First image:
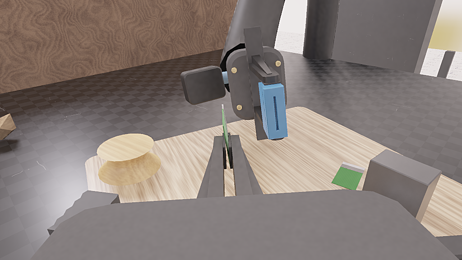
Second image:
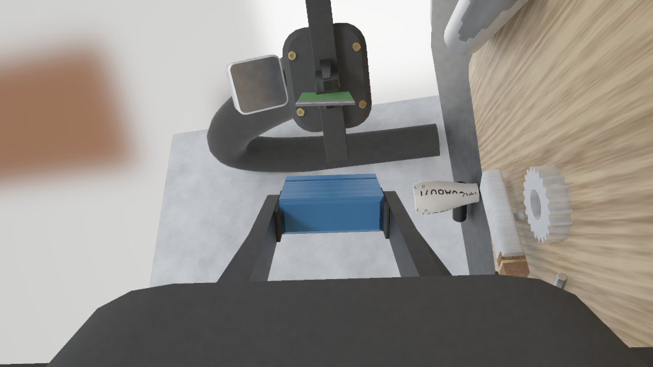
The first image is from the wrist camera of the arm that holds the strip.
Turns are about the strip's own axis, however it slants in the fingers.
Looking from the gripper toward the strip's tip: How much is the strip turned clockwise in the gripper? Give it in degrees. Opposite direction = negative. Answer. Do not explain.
-6
